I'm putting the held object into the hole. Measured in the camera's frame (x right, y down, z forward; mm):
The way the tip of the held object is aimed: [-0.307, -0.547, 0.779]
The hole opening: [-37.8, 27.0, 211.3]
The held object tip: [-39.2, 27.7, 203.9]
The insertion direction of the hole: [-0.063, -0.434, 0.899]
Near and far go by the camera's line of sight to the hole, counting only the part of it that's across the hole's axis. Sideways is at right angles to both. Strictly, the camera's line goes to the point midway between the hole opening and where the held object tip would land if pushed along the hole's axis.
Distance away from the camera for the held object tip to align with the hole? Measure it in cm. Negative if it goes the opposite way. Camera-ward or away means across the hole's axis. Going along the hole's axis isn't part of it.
0.2
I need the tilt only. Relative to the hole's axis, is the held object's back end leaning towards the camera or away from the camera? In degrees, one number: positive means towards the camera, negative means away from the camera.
-6
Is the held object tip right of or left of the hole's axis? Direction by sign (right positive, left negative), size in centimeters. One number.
-0.2
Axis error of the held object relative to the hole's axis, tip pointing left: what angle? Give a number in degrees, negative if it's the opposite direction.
16
